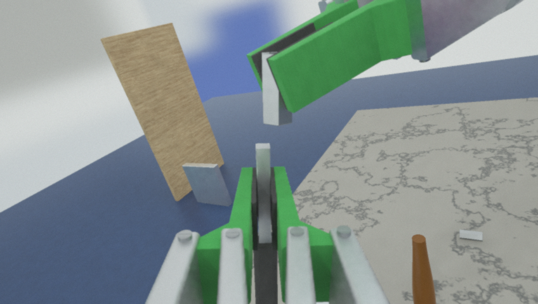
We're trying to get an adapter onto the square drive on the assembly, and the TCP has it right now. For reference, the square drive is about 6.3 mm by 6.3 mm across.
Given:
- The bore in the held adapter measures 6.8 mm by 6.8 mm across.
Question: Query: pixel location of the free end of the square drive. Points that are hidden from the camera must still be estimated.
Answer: (262, 145)
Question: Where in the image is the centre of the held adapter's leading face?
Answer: (277, 121)
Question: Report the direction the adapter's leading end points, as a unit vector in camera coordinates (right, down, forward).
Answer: [0.01, 0.92, 0.39]
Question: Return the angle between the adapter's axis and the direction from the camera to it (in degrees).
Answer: 73
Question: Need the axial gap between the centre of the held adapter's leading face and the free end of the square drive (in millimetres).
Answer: 9.0
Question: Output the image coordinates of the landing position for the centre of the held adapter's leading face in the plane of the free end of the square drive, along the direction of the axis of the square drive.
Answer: (277, 139)
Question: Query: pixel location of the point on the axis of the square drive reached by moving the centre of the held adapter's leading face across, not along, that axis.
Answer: (262, 126)
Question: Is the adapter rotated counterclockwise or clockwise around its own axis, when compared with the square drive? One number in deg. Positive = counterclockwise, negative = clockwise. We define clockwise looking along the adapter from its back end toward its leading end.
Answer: 0
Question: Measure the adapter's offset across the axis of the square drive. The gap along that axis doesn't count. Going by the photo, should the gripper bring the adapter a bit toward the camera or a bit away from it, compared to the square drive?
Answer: A bit toward the camera, 8.3 mm.
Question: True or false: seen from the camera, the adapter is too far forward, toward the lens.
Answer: False
